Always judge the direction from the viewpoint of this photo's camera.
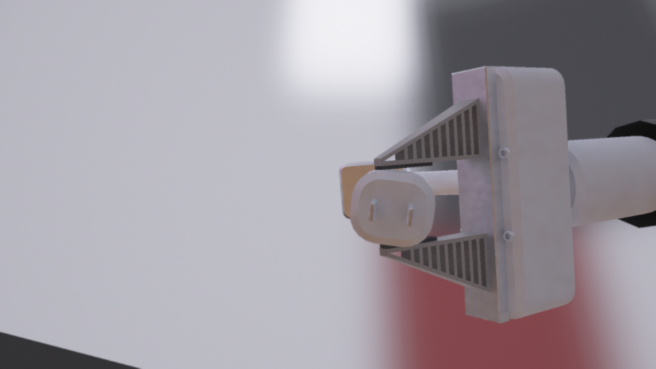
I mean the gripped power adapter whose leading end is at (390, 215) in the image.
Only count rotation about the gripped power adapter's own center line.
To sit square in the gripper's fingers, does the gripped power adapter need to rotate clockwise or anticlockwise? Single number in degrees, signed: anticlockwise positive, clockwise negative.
+11

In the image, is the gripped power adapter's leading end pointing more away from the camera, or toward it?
Toward
